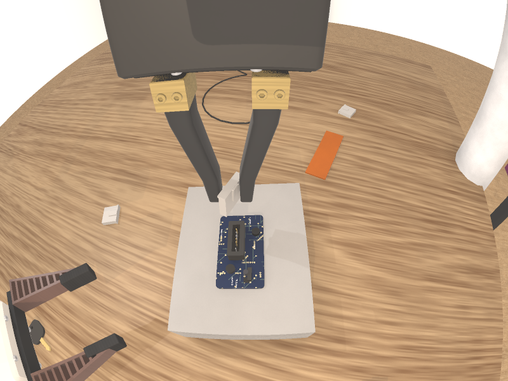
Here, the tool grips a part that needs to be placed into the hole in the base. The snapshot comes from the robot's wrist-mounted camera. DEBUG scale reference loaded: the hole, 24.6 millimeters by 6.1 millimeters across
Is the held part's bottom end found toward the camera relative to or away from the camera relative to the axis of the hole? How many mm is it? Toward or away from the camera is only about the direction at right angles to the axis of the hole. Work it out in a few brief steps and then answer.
Leading end at (231, 204), hole at (235, 237)
Gap along the axis ≈ 29.3 mm
Pushed straight in, it lands at (236, 224)
Its miss has a component of 13.2 px away from the camera
Scale that way ≈ 1.05 px/mm
Offset = 13.2 / 1.05 = 12.6 mm
Answer: 12.6 mm away
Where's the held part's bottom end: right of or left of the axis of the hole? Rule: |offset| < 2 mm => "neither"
Right
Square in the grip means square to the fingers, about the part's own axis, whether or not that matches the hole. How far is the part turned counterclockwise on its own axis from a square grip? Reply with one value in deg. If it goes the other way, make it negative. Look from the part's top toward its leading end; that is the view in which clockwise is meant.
-27
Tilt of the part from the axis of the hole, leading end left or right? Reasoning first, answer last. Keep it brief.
Leading end at (231, 204)
20 mm back along its center line: (230, 186)
If it were straight, that would be at (227, 187)
The difference has a component of 3.2 px right
At about 1.45 px/mm, that's 3.2 / 1.45 = 2.2 mm
Its top leans asin(2.2 / 20) = 6° that way, so its leading end points left
Answer: Left
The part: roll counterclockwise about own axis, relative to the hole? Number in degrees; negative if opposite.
-27
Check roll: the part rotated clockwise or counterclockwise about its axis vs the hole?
Clockwise
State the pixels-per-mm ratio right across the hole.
1.2
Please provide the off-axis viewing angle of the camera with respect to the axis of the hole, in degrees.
28
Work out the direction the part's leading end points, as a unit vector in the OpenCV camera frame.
[-0.05, 0.64, 0.76]
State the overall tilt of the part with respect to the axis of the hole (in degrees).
6
